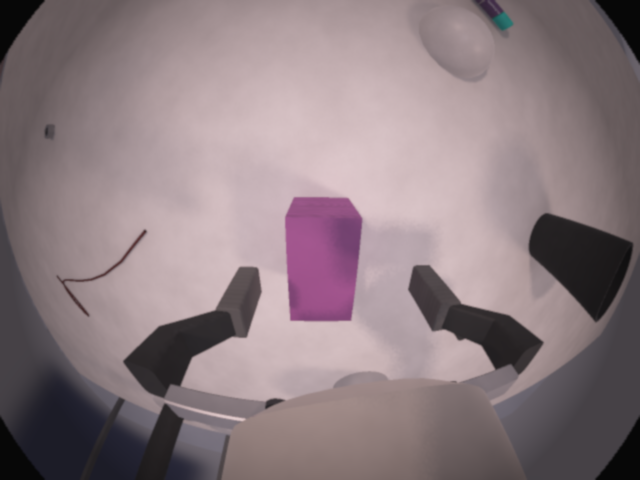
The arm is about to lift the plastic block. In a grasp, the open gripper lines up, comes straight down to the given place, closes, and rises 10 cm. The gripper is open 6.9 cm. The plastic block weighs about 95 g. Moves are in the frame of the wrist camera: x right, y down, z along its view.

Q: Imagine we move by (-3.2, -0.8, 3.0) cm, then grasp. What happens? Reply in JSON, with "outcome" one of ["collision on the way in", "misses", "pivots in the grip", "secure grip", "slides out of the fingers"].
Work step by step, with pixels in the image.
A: Open fingertips: (222, 256) and (337, 257)
Their height above the table: 3.0 cm
Way in: a finger hits the plastic block at (342, 261).
Answer: {"outcome": "collision on the way in"}
